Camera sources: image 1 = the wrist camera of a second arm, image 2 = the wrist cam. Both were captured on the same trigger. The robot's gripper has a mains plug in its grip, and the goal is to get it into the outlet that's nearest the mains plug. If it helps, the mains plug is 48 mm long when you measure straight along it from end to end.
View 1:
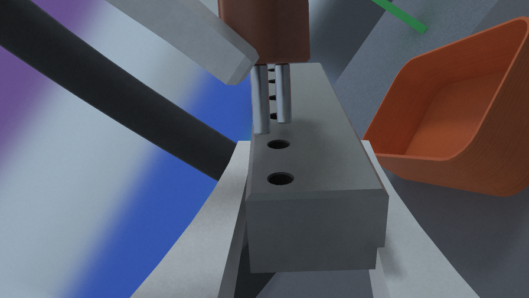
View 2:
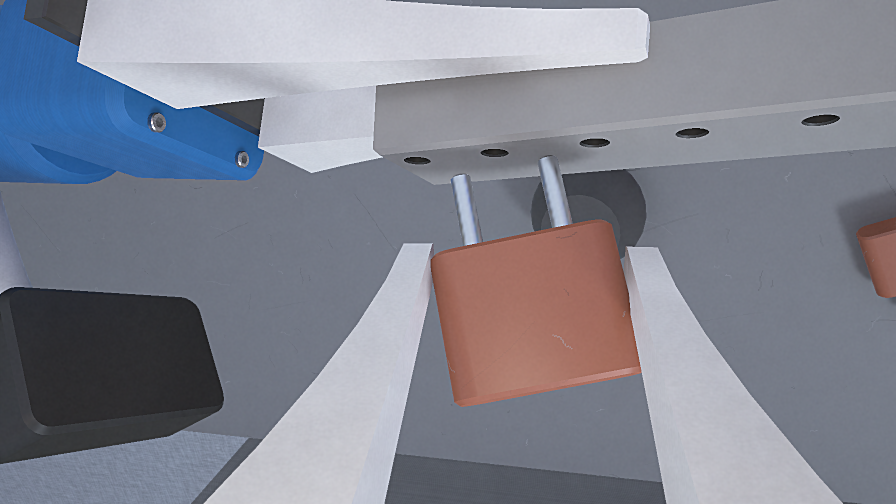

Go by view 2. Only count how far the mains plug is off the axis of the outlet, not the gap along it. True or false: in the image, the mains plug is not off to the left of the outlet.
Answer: True
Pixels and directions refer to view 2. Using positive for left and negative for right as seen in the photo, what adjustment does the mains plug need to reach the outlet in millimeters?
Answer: +11 mm
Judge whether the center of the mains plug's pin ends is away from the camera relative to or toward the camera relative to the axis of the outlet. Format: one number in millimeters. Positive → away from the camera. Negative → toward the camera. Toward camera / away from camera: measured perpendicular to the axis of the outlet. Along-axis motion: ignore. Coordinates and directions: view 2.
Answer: -6
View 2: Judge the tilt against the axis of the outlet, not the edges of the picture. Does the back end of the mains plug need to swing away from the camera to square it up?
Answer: Yes
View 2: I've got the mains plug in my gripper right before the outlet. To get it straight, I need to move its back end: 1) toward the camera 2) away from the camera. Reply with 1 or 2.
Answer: 2
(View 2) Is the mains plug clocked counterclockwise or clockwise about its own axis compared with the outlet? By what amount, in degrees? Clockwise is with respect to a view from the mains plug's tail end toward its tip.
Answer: Clockwise, 19 deg
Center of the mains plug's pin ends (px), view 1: [274, 128]
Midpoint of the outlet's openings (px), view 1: [279, 159]
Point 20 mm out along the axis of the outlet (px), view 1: [276, 80]
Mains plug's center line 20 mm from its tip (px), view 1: [270, 51]
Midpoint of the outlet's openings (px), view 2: [454, 157]
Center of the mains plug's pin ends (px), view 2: [503, 167]
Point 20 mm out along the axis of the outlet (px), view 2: [452, 245]
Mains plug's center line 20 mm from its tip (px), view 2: [522, 256]
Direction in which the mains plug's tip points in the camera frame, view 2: [-0.18, -0.95, 0.26]
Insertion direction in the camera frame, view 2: [0.03, -0.99, 0.15]
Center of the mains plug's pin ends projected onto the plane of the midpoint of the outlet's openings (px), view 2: [503, 150]
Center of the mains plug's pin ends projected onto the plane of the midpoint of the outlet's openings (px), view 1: [274, 140]
